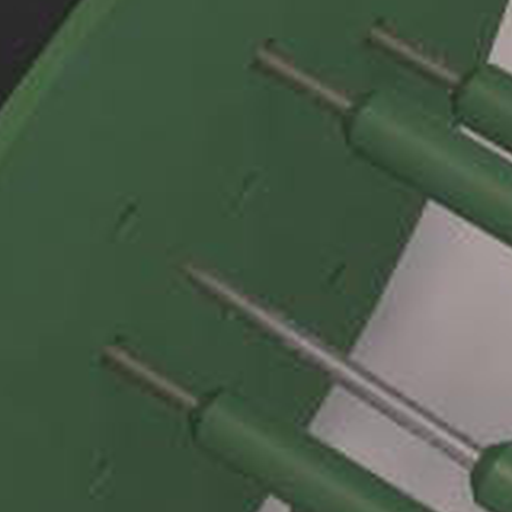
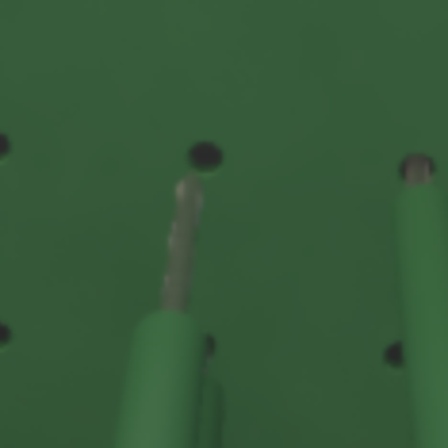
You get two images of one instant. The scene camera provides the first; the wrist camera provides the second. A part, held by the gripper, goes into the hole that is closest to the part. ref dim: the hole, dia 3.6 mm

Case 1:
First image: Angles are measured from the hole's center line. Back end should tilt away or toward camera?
toward

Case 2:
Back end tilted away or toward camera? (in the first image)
away

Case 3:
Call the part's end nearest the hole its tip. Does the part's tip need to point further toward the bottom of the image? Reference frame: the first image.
Yes

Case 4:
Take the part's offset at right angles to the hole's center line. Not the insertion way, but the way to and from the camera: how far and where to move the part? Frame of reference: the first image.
1.5 mm farther from the camera
